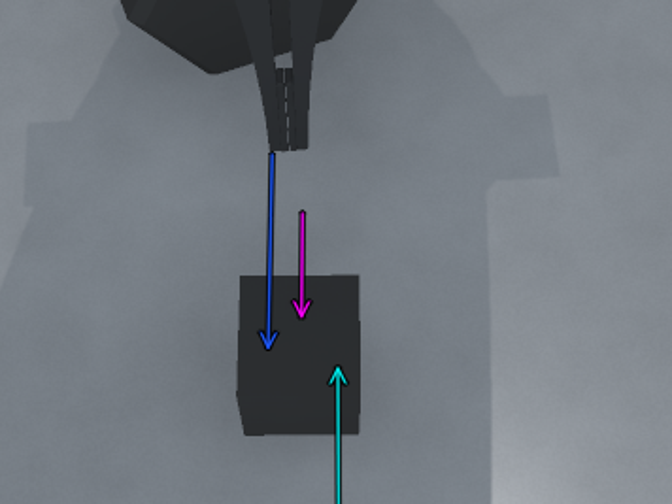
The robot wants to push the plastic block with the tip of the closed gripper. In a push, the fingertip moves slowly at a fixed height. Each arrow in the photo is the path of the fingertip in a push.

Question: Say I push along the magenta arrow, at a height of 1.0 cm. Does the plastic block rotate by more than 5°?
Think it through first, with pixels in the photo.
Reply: The push goes from (302, 212) to (301, 316).
In the photo, it goes mostly down.
The center of mass is at (300, 357). Projected to the push's height, it's at (301, 362).
The push's line passes through the center of mass.
Pushing down, through the center of mass, slides it with almost no turn.
Answer: No.
